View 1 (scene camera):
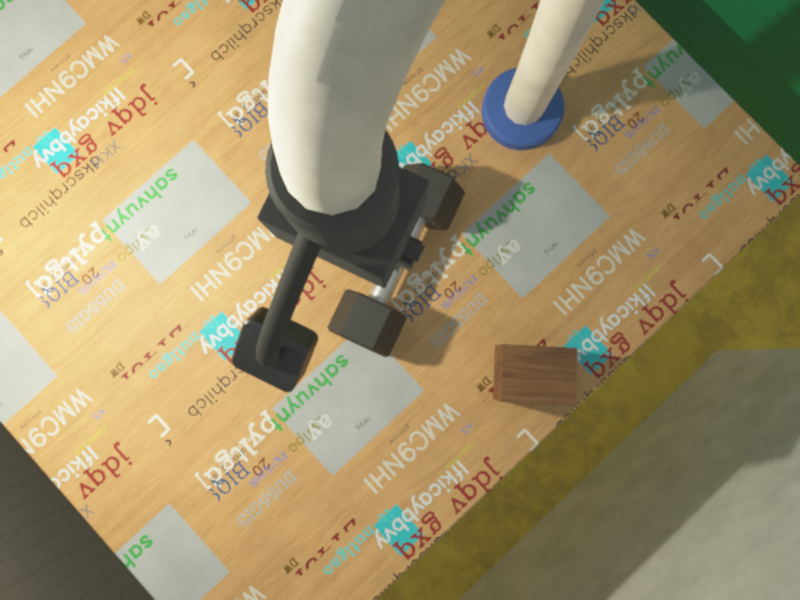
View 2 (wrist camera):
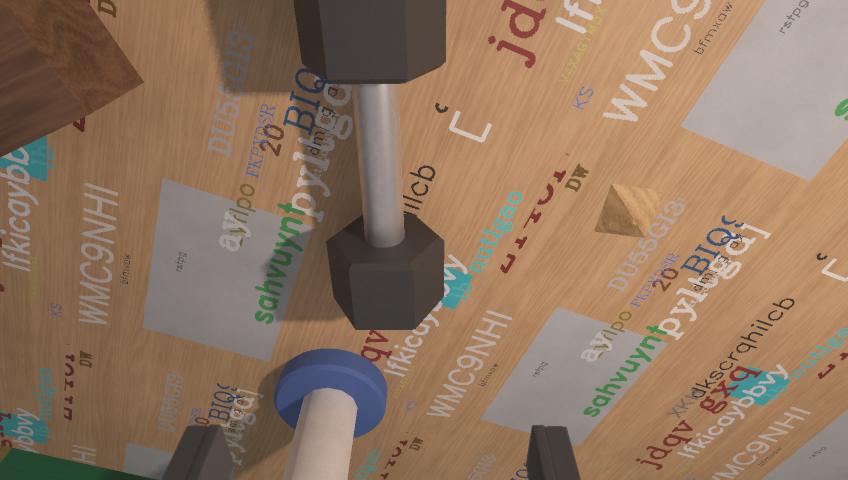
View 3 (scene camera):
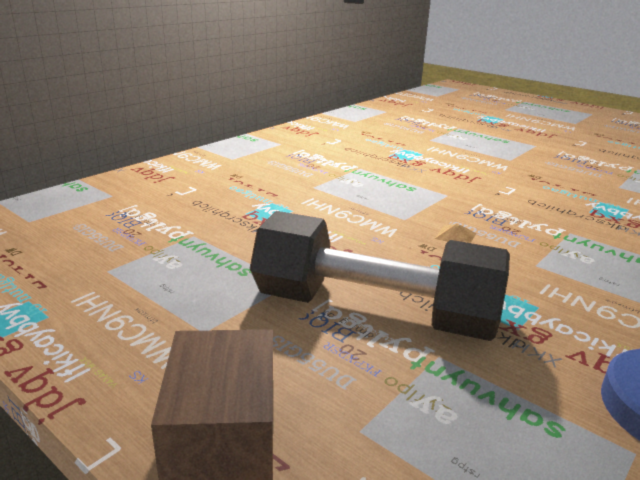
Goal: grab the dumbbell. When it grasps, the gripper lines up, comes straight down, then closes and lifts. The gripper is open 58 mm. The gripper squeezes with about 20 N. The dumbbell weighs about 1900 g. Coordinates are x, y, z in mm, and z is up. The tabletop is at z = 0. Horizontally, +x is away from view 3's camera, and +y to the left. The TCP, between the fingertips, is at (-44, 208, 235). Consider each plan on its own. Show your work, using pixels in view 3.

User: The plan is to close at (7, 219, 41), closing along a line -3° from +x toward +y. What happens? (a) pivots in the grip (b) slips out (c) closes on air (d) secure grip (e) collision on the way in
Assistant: Open fingertips: (334, 234) and (336, 207)
Their height above the table: 41 mm
Way in: a finger hits the dumbbell at (328, 234).
Answer: e

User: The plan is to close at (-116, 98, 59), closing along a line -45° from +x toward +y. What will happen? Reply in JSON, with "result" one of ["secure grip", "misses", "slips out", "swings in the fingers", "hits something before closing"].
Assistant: Open fingertips: (485, 289) and (525, 261)
Their height above the table: 59 mm
Way in: clear.
The fingers overlap it by 4 mm from their tips.
They meet a corner or a slope.
That's too steep for friction to hold.
Answer: {"result": "slips out"}
